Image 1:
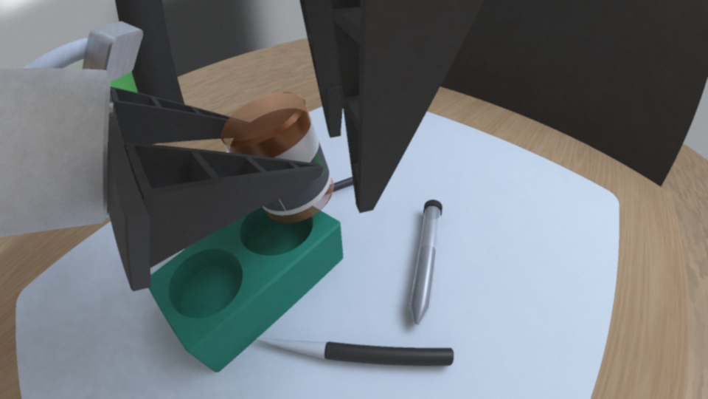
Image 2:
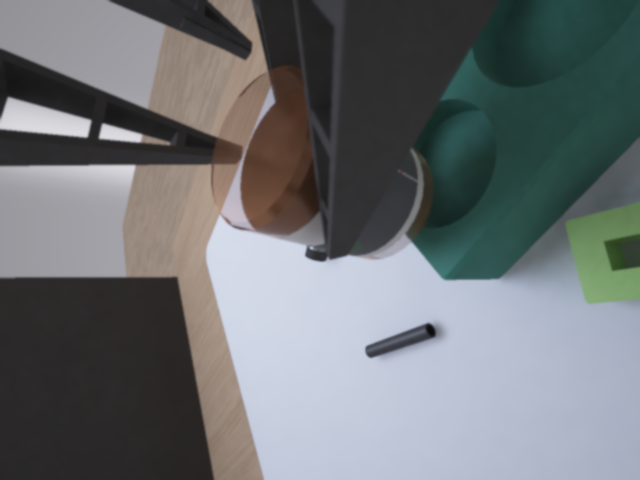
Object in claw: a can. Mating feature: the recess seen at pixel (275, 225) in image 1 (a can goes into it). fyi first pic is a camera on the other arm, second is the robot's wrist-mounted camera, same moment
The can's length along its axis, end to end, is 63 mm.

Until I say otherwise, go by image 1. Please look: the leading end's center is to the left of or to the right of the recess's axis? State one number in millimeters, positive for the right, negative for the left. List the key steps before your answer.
Leading end at (298, 194), recess at (275, 225)
Gap along the axis ≈ 12.9 mm
Pushed straight in, it lands at (301, 209)
Its miss has a component of 29.1 px to the right
Scale that way ≈ 1.49 px/mm
Offset = 29.1 / 1.49 = 19.5 mm
So: 19.5
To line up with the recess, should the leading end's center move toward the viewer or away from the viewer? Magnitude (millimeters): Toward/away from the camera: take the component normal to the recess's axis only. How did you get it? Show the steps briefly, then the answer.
Image 1: leading end at (298, 194), recess at (275, 225)
Image 2: leading end at (379, 201), recess at (434, 164)
Let g be the gap along the axis, d the offset away from image 1's camera, and s the offset to the right in image 1
s ≈ 19.5 mm
In image 1 it looks 14.9 mm out along the axis: 0.73 g + 0.69 d - 0.05 s = 14.9
In image 2 it looks 15.6 mm out along the axis: 0.64 g - 0.47 d + 0.61 s = 15.6
Solving: g = 12.8 mm, d = 9.5 mm
So: toward, 9.5 mm
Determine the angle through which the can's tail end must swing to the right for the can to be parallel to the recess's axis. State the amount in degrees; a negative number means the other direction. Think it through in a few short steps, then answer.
Leading end at (298, 194)
50 mm back along its center line: (269, 133)
If it were straight, that would be at (286, 125)
The difference has a component of 18.5 px to the left
At about 1.82 px/mm, that's 18.5 / 1.82 = 10.2 mm
Its tail end leans asin(10.2 / 50) = 12° that way, so its leading end points to the right
So: 12
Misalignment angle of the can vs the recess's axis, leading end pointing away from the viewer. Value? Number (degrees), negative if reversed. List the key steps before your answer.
If it were straight, the can would be seen about 51° from end-on
It's seen about 48° from end-on
Its tail end leans 51 - 48 = 3° toward the viewer, so its leading end points away from the viewer
So: 3
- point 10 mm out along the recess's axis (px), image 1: (272, 214)
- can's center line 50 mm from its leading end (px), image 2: (287, 161)
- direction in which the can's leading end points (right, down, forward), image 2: [0.68, 0.18, 0.71]
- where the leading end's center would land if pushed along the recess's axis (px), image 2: (401, 205)
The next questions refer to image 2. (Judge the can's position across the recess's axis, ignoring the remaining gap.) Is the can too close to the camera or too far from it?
Too far
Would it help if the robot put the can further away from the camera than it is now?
No
